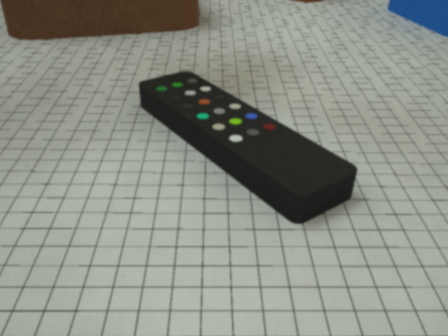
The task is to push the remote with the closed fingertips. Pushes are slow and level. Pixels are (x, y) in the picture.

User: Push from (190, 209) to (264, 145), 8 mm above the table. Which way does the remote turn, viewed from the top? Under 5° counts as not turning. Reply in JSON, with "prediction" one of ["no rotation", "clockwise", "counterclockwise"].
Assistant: {"prediction": "counterclockwise"}
